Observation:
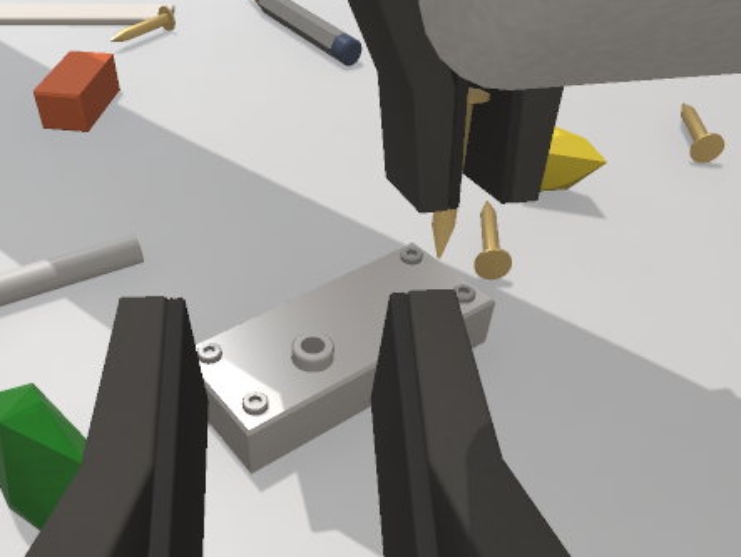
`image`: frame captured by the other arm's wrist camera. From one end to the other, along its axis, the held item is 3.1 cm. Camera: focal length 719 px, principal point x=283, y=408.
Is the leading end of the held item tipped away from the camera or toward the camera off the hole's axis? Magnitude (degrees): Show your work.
Leading end at x=438, y=258
10 mm back along its center line: x=445, y=208
If it were straight, that would be at x=446, y=215
The difference has a component of 8.0 px away from the camera
At about 2.99 px/mm, that's 8.0 / 2.99 = 2.7 mm
Its back end leans asin(2.7 / 10) = 16° that way, so its leading end points toward the camera
Final answer: Toward, 16°
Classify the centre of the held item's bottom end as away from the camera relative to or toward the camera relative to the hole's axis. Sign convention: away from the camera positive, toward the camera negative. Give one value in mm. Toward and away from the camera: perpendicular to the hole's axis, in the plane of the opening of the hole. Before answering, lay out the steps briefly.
Leading end at x=438, y=258, hole at x=312, y=345
Gap along the axis ≈ 20.4 mm
Pushed straight in, it lands at x=425, y=333
Its miss has a component of 21.2 px away from the camera
Scale that way ≈ 3.13 px/mm
Offset = 21.2 / 3.13 = 6.8 mm
Final answer: 6.8
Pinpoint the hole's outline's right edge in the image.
x=325, y=346
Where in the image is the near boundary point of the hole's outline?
x=311, y=353
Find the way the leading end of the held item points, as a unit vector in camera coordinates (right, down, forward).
[-0.01, 0.84, 0.55]
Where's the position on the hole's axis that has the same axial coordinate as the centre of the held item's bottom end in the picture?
x=313, y=270
